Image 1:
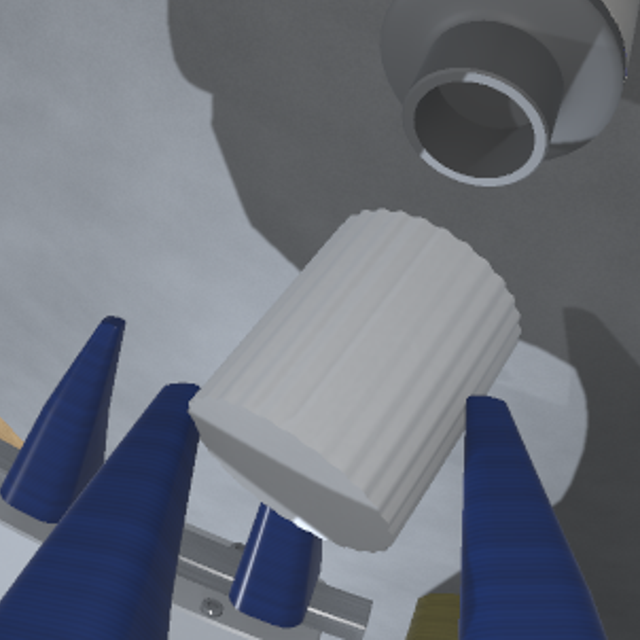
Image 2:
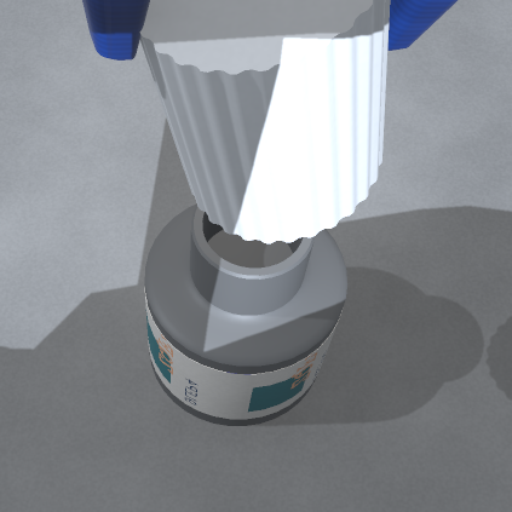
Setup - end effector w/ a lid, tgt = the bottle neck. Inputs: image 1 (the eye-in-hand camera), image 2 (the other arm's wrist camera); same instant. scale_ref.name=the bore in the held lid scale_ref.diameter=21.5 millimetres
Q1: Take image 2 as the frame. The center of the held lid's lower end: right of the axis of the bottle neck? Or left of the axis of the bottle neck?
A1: right
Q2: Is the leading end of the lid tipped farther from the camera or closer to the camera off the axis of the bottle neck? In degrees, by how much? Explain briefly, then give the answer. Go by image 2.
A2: If it were straight, the lid would be seen about 42° from end-on
It's seen about 37° from end-on
Its rear end leans 42 - 37 = 5° closer to the camera, so its leading end points farther from the camera
=> farther, 5°
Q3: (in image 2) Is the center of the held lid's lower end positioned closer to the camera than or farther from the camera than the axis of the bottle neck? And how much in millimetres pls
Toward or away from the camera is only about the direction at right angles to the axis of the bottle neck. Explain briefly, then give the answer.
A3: Image 2: leading end at [282, 158], bottle neck at [253, 224]
Image 1: leading end at [425, 290], bottle neck at [473, 131]
Let g be the gap along the axis, d the offset away from image 2's camera, and s the offset to the right in image 2
s ≈ 2.7 mm
In image 2 it looks 9.1 mm out along the axis: 0.61 g + 0.8 d - 0.01 s = 9.1
In image 1 it looks 20.7 mm out along the axis: 0.67 g - 0.73 d + 0.13 s = 20.7
Solving: g = 23.4 mm, d = -6.4 mm
=> closer, 6.4 mm
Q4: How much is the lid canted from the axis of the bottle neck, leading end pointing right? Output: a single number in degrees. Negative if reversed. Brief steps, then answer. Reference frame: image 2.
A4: Leading end at [282, 158]
20 mm back along its center line: [266, 46]
If it were straight, that would be at [305, 33]
The difference has a component of 36.2 px left
At about 8.89 px/mm, that's 36.2 / 8.89 = 4.1 mm
Its rear end leans asin(4.1 / 20) = 12° that way, so its leading end points right
=> +12
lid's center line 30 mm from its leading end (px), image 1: [289, 475]
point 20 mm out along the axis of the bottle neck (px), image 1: [433, 235]
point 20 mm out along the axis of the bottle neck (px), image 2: [266, 138]
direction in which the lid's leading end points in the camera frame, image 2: [0.23, 0.30, 0.93]
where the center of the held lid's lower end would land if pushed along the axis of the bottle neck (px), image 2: [264, 257]
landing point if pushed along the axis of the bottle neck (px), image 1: [471, 167]
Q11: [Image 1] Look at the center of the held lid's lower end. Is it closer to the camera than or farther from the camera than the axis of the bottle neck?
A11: farther
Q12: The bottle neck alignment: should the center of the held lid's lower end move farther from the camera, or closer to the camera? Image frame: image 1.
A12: closer
